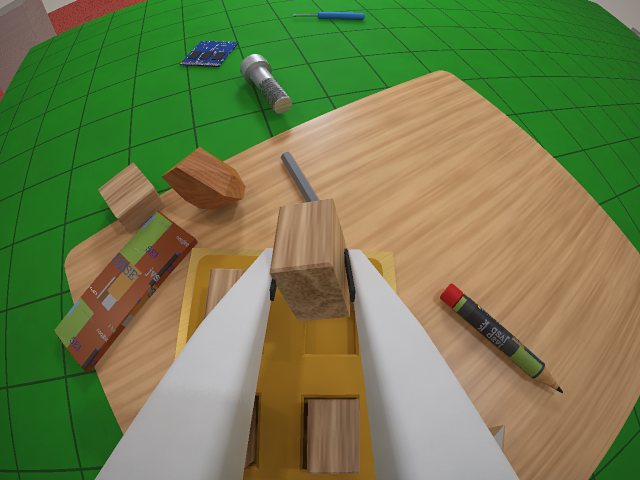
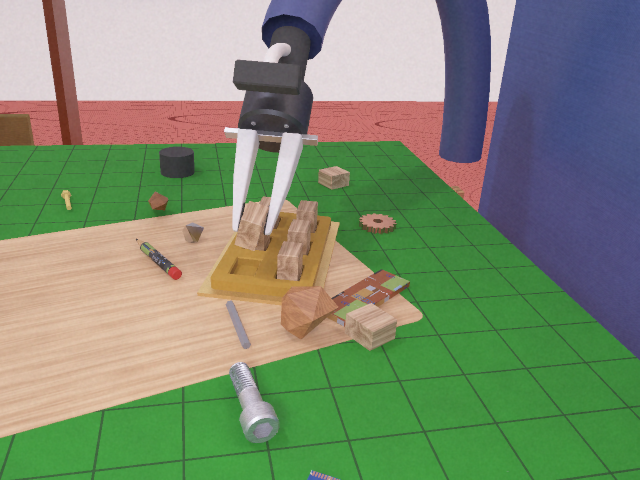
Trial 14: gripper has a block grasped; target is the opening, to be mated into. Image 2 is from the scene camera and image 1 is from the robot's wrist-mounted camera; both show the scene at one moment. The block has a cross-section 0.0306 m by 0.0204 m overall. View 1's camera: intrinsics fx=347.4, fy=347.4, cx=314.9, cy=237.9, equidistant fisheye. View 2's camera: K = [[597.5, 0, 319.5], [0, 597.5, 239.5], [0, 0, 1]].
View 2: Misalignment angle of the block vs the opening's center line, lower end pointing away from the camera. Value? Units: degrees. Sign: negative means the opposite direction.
16
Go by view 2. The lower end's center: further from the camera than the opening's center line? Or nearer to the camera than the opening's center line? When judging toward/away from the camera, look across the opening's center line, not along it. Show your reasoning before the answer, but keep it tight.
View 2: lower end at (248, 239), opening at (245, 266)
View 1: lower end at (325, 287), opening at (330, 319)
Let g be the gap along the axis, d the offset away from view 2's camera, and s the offset to the right in view 2
s ≈ 3.0 mm
In view 2 it looks 26.4 mm out along the axis: 0.88 g + 0.48 d = 26.4
In view 1 it looks 12.4 mm out along the axis: 0.28 g - 0.87 d - 0.4 s = 12.4
Solving: g = 32.8 mm, d = -5.1 mm
Answer: nearer
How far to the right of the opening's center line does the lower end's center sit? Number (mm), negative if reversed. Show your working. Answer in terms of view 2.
Lower end at (248, 239), opening at (245, 266)
Gap along the axis ≈ 32.9 mm
Pushed straight in, it lands at (248, 268)
Its miss has a component of 3.0 px to the right
Scale that way ≈ 1.0 px/mm
Offset = 3.0 / 1.0 = 3.0 mm
Answer: 3.0
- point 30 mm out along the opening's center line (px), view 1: (334, 299)
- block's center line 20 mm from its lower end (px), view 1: (312, 257)
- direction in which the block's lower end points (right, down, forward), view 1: [0.24, 0.65, 0.72]
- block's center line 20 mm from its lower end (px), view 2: (252, 223)
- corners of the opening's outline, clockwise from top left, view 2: (238, 256), (261, 259), (253, 275), (229, 272)
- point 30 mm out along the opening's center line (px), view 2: (245, 239)
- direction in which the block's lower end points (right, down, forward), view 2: [-0.27, 0.73, 0.63]
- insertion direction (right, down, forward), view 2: [-0.05, 0.90, 0.44]
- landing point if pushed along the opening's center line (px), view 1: (322, 311)
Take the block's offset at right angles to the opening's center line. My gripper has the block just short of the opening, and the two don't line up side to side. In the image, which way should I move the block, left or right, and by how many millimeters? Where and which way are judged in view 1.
Right, 4.7 mm
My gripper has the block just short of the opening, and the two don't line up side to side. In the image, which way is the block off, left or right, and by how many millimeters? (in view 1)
Left, 4.7 mm
